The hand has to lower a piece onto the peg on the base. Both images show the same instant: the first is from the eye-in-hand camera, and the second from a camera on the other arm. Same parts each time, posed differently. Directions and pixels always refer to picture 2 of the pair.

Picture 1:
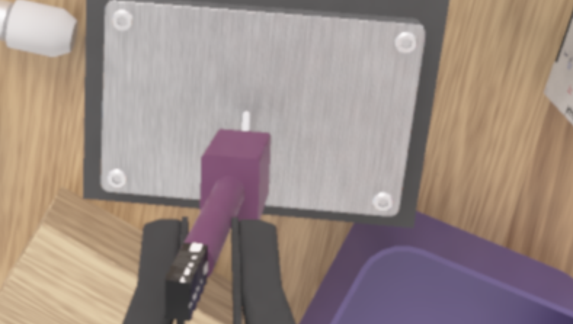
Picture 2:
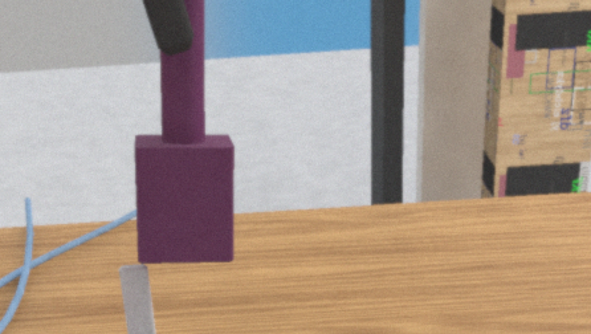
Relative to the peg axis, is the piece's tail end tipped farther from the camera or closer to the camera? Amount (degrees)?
Farther, 7.7°
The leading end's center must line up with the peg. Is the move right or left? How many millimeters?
Left, 9 mm
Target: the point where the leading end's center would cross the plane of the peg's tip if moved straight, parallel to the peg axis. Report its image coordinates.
(185, 261)

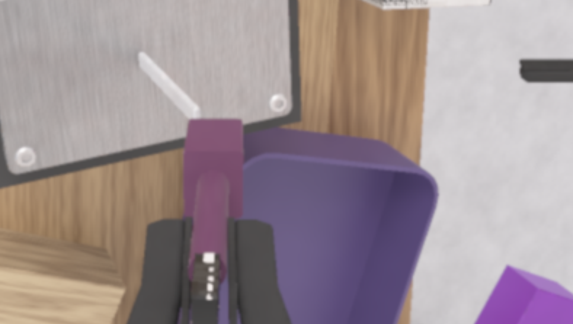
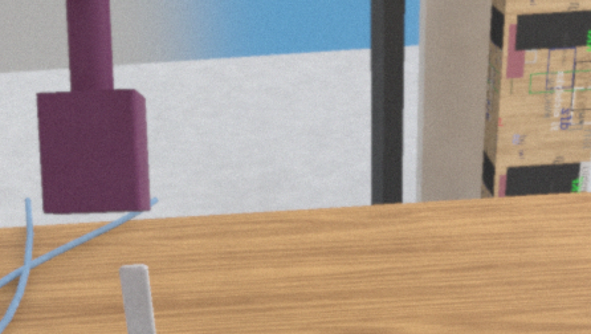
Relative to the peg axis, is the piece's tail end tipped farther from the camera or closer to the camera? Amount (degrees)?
Farther, 22.3°
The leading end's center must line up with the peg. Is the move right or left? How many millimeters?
Right, 5 mm
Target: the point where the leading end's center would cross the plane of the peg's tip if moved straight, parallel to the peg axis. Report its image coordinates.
(106, 268)
